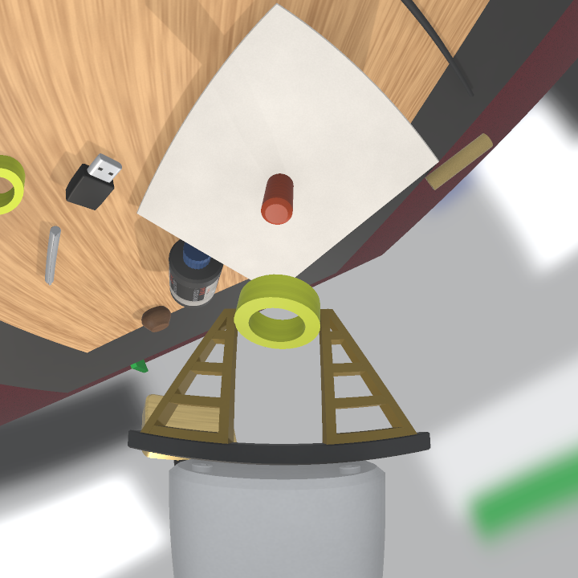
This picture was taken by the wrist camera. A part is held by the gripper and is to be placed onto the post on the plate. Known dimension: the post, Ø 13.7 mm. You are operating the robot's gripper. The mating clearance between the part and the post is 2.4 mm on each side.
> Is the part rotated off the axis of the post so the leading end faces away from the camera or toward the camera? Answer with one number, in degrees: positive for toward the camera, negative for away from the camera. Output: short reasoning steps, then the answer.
If it were straight, the part would be seen about 50° from end-on
It's seen about 49° from end-on
Its tail end leans 50 - 49 = 1° toward the camera, so its leading end points away from the camera
So: -1

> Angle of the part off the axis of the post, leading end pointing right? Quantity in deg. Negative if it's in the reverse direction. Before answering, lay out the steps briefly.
Leading end at (279, 303)
10 mm back along its center line: (276, 326)
If it were straight, that would be at (277, 327)
The difference has a component of 1.3 px left
At about 3.1 px/mm, that's 1.3 / 3.1 = 0.4 mm
Its tail end leans asin(0.4 / 10) = 2° that way, so its leading end points right
So: 2

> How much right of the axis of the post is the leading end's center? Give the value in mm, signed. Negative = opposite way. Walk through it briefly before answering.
Leading end at (279, 303), post at (276, 213)
Gap along the axis ≈ 38.9 mm
Pushed straight on, it lands at (284, 236)
Its miss has a component of 9.7 px right
Scale that way ≈ 2.3 px/mm
Offset = 9.7 / 2.3 = 4.2 mm
So: 4.2

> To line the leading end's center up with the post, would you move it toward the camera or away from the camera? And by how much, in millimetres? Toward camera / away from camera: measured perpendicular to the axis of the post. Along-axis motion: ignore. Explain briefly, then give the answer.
Leading end at (279, 303), post at (276, 213)
Gap along the axis ≈ 38.9 mm
Pushed straight on, it lands at (284, 236)
Its miss has a component of 22.0 px away from the camera
Scale that way ≈ 1.9 px/mm
Offset = 22.0 / 1.9 = 11.6 mm
So: toward, 11.6 mm

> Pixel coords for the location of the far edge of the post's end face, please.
(275, 223)

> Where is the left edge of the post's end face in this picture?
(265, 213)

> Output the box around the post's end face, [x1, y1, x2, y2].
[265, 204, 287, 223]

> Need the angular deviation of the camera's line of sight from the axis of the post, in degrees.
31°

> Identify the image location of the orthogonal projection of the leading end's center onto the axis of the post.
(268, 278)
